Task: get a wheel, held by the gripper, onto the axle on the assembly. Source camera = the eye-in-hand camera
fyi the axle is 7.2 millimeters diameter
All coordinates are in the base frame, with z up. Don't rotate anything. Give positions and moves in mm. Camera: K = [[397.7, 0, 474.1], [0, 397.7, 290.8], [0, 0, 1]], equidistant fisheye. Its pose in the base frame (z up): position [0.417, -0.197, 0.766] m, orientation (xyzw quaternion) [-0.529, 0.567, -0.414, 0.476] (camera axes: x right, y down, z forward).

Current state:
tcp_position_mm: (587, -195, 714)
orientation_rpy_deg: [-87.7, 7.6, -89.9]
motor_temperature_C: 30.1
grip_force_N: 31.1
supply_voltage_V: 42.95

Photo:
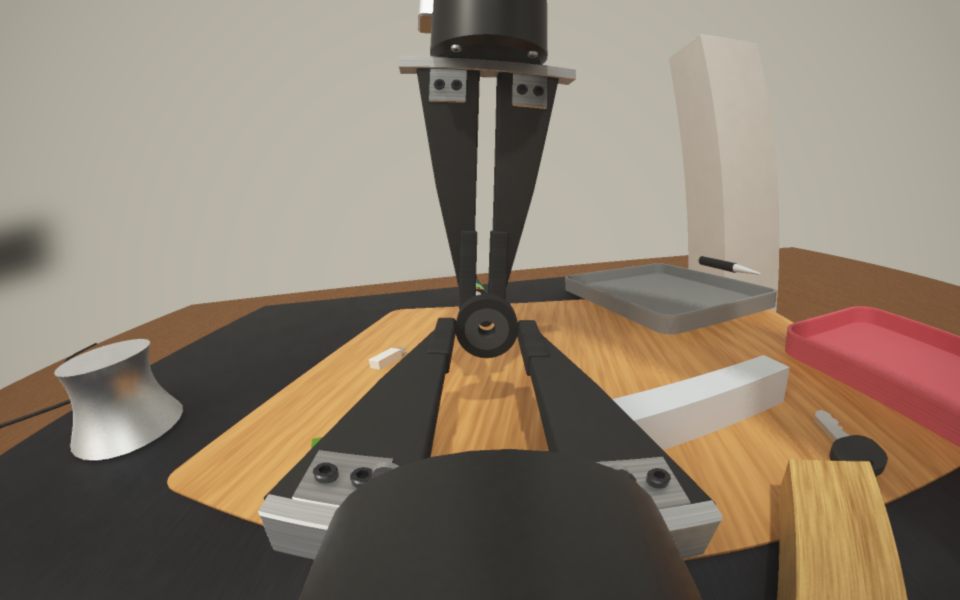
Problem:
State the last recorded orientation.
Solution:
[-87.7, 7.6, -89.9]

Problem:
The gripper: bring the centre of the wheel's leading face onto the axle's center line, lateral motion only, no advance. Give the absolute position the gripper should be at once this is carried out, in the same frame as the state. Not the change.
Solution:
(587, -195, 714)
